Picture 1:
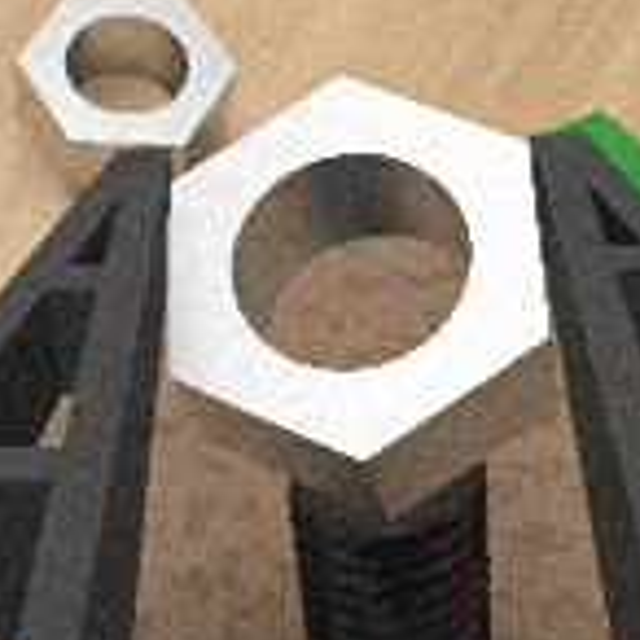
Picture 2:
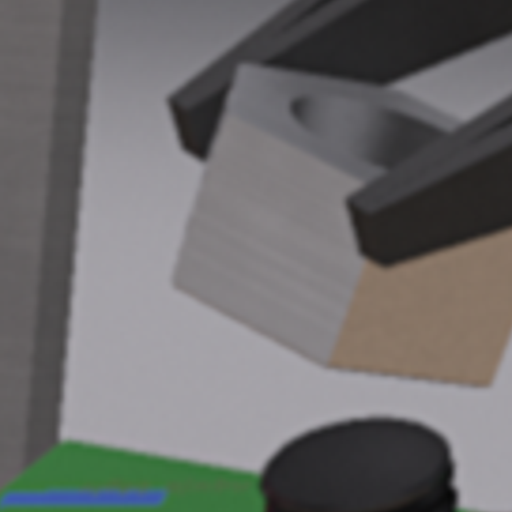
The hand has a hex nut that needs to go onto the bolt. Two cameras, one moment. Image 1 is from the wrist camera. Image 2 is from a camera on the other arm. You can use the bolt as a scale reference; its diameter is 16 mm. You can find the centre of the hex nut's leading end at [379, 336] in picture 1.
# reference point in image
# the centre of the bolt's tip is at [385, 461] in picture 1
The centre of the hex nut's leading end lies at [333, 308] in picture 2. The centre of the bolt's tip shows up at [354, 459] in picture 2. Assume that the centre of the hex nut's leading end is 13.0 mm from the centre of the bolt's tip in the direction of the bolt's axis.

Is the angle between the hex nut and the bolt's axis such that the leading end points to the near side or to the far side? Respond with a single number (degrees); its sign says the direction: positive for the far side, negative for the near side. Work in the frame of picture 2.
-6

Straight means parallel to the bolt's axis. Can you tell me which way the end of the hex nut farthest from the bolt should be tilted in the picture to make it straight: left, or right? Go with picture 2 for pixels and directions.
Left

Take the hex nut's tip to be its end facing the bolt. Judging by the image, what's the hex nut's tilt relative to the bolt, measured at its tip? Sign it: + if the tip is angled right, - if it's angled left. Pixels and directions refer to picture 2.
-27°
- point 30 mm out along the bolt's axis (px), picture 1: [362, 151]
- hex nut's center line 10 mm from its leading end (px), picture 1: [358, 280]
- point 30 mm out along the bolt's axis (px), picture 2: [309, 99]
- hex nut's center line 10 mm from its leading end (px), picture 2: [378, 185]
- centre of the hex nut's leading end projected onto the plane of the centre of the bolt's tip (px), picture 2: [353, 459]
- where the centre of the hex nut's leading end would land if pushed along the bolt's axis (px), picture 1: [388, 461]
